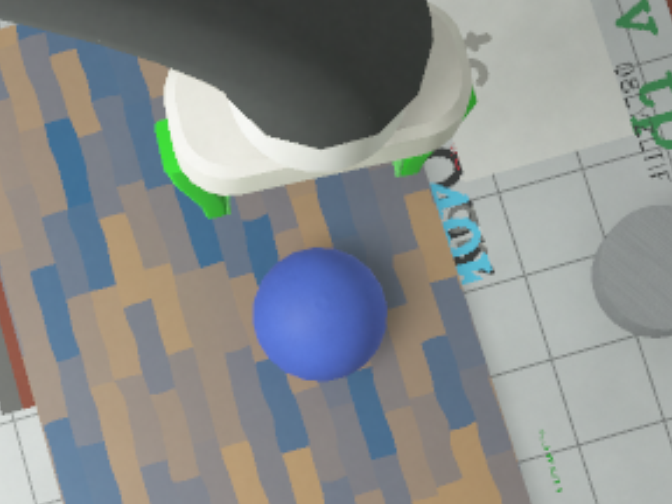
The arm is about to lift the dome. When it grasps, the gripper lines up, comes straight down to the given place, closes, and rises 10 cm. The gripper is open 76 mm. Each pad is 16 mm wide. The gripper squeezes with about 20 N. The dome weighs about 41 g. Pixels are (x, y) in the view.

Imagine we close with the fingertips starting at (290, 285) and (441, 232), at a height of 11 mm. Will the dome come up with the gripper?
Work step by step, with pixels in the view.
Way in: a finger hits the dome at (295, 294).
Answer: No.
